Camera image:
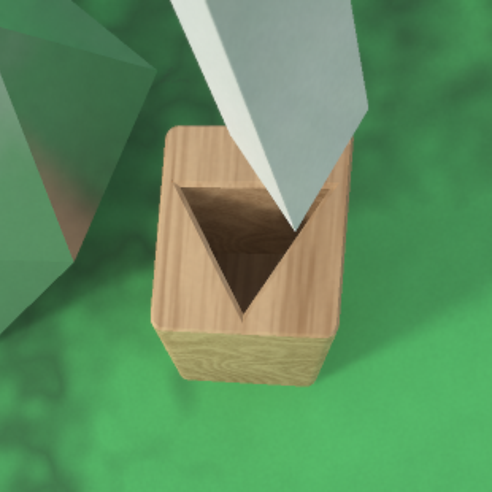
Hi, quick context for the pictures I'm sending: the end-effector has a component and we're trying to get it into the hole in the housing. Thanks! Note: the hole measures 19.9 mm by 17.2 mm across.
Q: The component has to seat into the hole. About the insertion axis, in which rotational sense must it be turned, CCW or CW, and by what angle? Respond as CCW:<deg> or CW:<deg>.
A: CW:4
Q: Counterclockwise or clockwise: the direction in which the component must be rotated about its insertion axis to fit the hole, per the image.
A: clockwise
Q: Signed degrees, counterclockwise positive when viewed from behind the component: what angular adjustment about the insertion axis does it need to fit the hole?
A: -4
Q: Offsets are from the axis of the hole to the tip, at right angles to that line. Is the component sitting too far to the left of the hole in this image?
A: No
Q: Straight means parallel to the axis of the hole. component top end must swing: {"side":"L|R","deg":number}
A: {"side":"R","deg":13}
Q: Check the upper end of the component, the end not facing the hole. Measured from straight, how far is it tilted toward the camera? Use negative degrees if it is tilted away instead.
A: -8°
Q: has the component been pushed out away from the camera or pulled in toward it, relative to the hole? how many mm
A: pushed out away from the camera, 4 mm
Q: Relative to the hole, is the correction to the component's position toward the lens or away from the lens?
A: Toward the lens
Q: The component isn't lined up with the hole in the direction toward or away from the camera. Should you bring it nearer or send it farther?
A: Nearer
